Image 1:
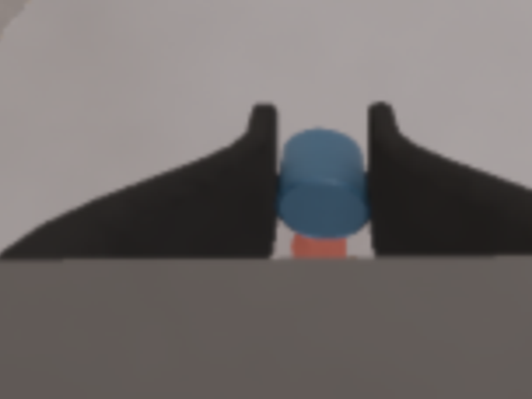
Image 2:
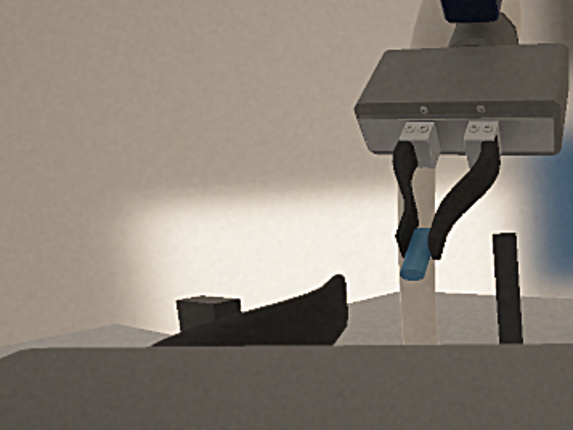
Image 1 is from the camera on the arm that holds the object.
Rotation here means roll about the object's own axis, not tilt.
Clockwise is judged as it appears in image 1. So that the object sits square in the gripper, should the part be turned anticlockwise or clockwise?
Anticlockwise
